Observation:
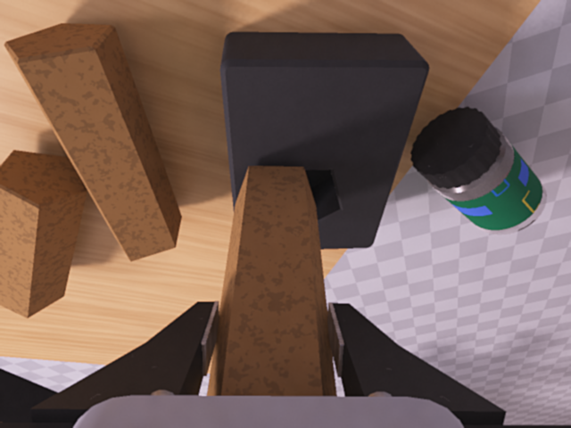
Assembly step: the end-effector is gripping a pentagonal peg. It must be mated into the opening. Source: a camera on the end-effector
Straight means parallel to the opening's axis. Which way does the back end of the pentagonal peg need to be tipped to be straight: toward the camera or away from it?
The back end needs to be tipped away from the camera.

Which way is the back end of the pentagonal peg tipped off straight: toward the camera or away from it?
The back end is tipped toward the camera.

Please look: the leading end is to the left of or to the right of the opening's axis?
Left

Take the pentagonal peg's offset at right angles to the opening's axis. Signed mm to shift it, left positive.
-9.6 mm

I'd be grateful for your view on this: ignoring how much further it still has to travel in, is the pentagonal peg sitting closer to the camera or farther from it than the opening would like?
closer

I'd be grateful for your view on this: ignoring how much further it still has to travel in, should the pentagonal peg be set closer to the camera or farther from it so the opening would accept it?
farther

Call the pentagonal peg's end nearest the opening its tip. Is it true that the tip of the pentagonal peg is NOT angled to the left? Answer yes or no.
yes

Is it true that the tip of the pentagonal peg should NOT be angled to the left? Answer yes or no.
no
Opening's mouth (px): (299, 201)
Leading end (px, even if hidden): (275, 194)
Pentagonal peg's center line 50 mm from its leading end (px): (273, 297)
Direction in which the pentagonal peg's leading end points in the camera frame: [0.00, -0.66, 0.75]
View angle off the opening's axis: 43.3°
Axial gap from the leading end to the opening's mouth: 3.0 mm
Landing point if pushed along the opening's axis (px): (275, 189)
